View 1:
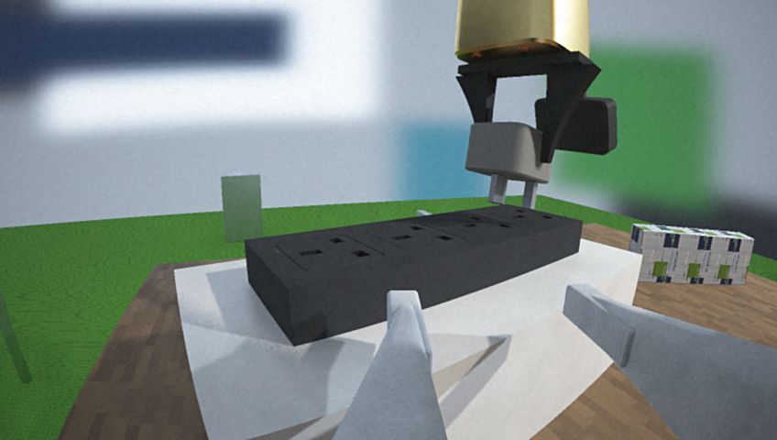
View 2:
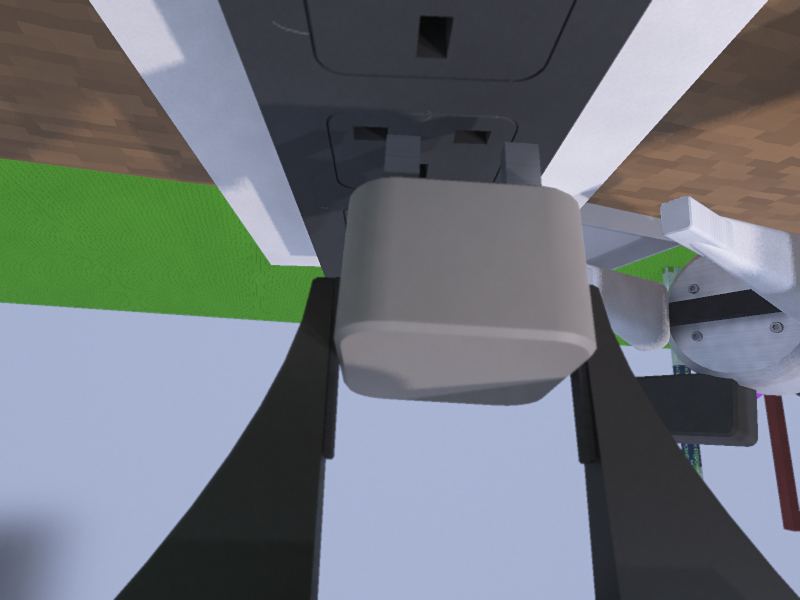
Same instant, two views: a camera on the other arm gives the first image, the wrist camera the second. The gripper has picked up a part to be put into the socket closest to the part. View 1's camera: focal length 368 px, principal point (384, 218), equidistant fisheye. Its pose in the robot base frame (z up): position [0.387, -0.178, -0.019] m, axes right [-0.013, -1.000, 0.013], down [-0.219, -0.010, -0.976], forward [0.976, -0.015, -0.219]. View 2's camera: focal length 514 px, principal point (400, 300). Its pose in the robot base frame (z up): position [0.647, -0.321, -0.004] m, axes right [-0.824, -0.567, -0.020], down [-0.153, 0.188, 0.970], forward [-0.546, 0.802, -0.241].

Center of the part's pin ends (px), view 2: (454, 176)
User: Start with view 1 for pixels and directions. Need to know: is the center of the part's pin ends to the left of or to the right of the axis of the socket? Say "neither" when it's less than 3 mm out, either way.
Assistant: Right
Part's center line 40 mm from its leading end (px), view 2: (453, 361)
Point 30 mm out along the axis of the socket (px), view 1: (481, 170)
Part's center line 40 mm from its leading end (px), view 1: (512, 135)
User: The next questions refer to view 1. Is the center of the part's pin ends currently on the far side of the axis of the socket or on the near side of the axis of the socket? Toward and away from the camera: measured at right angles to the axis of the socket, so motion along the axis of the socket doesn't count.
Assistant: Far side
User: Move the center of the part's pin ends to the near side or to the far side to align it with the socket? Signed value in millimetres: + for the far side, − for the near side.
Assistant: -5.2
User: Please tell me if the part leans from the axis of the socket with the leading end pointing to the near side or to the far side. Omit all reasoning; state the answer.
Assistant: Near side
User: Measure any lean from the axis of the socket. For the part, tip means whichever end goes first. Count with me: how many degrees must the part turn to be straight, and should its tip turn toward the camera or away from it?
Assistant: 10 degrees, away from the camera.
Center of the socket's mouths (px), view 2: (418, 157)
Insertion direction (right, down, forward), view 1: [-0.01, 0.98, 0.22]
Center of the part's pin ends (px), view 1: (502, 204)
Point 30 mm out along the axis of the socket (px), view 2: (416, 280)
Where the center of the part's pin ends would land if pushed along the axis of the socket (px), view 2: (454, 129)
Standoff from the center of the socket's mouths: 11.0 mm
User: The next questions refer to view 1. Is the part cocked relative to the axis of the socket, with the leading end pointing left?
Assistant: Yes
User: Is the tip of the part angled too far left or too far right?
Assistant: Too far left
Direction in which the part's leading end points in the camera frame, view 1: [-0.15, 0.98, 0.08]
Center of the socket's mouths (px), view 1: (478, 224)
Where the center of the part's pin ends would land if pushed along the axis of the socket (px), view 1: (501, 223)
